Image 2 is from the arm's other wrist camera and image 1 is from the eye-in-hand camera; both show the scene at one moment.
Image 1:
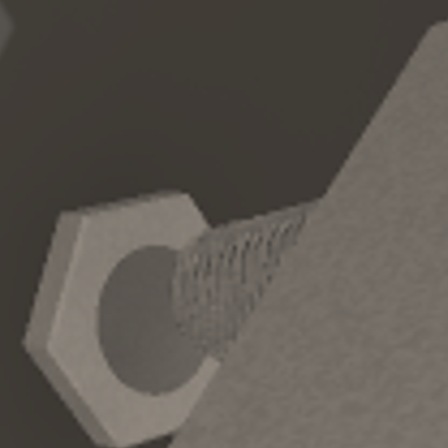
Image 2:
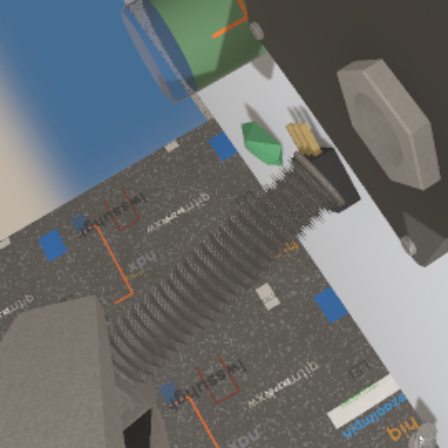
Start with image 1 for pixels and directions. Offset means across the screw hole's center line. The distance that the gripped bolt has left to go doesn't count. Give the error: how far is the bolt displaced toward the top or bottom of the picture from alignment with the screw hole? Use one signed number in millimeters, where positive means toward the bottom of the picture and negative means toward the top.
-3 mm
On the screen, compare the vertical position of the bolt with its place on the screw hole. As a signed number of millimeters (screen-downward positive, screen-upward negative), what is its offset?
-3 mm
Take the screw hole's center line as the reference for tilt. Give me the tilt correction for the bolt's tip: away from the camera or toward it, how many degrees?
Toward the camera, 13°
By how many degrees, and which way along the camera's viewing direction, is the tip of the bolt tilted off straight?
13° away from the camera
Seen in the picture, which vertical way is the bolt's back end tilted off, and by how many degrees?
Up, 9°
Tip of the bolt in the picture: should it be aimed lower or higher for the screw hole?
higher
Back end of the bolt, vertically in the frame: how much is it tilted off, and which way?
9°, up
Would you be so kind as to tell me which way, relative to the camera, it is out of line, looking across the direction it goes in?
Toward the camera
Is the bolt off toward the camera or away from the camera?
toward the camera
